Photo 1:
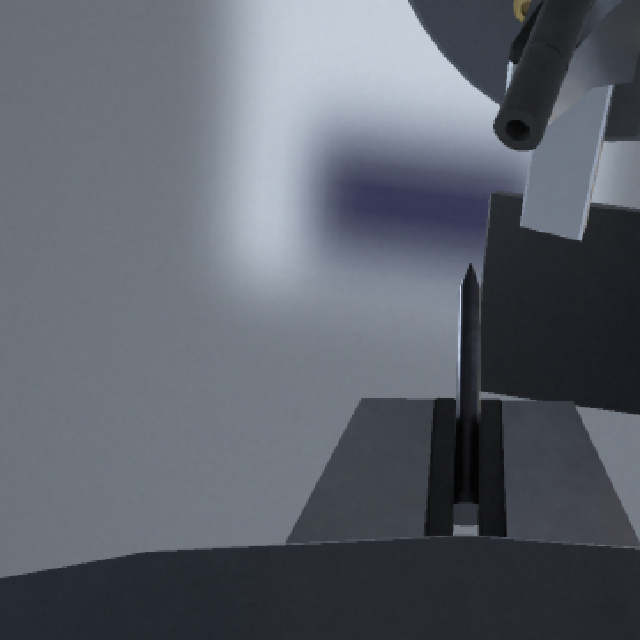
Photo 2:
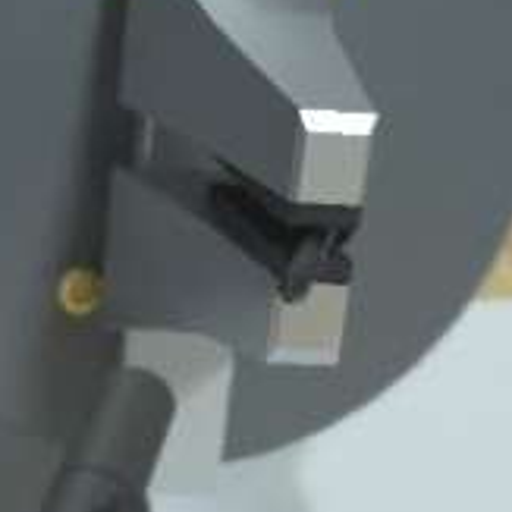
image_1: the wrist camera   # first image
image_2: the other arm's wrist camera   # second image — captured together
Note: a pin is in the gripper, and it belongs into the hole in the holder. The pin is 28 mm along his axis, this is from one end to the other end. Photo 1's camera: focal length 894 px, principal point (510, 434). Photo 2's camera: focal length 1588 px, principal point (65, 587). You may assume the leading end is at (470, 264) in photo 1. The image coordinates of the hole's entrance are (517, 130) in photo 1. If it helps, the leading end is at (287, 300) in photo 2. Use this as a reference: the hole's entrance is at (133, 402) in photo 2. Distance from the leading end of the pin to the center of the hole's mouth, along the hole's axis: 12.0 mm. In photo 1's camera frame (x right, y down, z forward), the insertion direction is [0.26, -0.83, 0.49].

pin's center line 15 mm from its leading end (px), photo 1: (468, 390)
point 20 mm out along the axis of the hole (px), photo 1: (459, 279)
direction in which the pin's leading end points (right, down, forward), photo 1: [-0.01, -0.87, 0.50]
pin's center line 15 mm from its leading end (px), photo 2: (311, 251)
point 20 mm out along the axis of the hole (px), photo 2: (197, 244)
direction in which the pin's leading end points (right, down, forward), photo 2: [-0.24, 0.39, -0.89]
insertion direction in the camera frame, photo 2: [-0.25, 0.63, -0.74]
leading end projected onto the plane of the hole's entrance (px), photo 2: (256, 403)
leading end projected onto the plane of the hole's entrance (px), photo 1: (502, 181)
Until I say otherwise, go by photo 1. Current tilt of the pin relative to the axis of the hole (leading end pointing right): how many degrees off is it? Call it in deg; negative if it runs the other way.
-15.4
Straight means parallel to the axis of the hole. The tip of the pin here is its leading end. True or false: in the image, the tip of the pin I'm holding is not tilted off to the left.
False
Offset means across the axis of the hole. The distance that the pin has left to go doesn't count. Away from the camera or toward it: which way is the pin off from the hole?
away
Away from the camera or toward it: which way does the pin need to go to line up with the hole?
toward
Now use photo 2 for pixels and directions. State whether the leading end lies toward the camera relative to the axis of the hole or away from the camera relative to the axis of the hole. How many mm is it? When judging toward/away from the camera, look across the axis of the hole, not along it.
toward, 3 mm
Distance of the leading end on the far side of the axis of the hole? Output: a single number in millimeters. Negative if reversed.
-3
